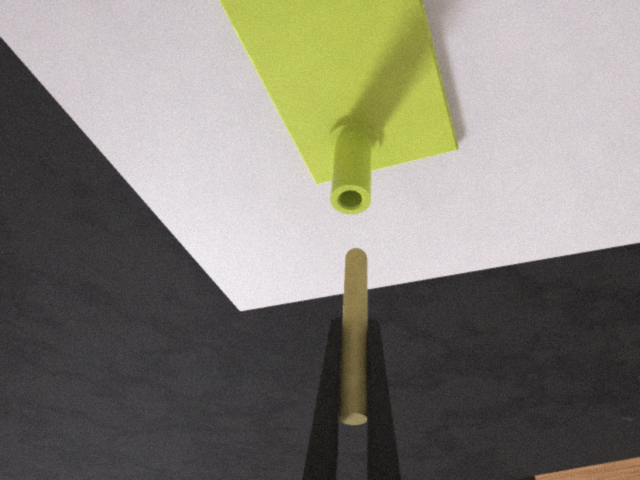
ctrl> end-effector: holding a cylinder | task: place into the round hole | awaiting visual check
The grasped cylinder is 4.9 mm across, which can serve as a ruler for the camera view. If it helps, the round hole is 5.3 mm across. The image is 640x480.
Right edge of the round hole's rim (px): (362, 200)
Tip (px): (356, 250)
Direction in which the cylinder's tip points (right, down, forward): [0.06, -0.73, 0.69]

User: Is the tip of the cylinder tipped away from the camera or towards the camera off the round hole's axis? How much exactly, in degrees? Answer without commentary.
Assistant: Away, 1 degree

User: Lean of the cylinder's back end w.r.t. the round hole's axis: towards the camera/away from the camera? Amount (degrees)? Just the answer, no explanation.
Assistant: Towards, 1 degree
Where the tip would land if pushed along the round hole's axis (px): (357, 222)
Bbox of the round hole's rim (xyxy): [338, 191, 362, 208]

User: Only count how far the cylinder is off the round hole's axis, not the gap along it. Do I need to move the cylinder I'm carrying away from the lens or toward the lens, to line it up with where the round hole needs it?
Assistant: I need to move it toward the lens.

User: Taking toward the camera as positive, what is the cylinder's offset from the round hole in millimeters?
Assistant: -7.1 mm
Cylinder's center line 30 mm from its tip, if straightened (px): (352, 373)
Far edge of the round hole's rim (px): (350, 208)
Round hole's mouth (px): (350, 200)

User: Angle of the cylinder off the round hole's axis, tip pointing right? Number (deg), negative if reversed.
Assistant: -1
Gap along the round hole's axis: 8.9 mm
